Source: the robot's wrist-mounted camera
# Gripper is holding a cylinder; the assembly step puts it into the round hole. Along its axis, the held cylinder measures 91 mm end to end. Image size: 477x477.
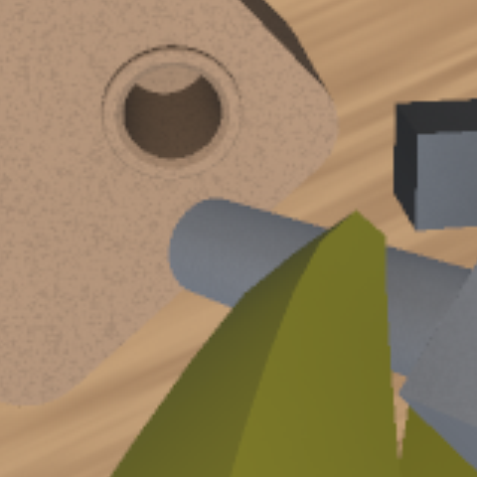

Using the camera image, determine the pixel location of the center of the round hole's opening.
(173, 115)

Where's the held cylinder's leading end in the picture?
(203, 243)

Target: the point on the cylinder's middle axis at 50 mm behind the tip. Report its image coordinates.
(441, 324)

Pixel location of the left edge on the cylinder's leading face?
(173, 254)

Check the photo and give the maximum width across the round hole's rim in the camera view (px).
99 px

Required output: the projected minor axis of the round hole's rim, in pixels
91 px

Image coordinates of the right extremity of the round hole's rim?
(222, 108)

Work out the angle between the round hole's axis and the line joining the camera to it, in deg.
18°

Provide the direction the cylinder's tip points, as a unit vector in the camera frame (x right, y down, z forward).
[-0.71, -0.08, 0.70]

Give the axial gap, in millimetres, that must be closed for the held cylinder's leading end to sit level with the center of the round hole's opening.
39.6 mm

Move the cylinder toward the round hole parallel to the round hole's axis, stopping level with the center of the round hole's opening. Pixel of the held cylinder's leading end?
(188, 152)

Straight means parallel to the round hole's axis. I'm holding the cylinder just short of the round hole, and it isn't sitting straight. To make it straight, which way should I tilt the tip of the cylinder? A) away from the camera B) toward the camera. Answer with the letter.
B

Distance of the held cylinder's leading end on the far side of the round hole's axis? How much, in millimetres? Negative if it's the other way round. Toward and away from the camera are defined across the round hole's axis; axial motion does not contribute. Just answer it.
7.2

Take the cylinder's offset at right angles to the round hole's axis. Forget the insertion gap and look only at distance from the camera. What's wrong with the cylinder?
Too far from the camera.

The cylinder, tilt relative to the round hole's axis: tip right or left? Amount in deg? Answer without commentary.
Left, 31°

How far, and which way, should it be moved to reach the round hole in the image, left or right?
1.7 mm left

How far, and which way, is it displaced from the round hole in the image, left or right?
1.7 mm right

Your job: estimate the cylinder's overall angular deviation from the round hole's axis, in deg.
31°

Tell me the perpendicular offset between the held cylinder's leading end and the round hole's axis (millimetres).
7.4 mm
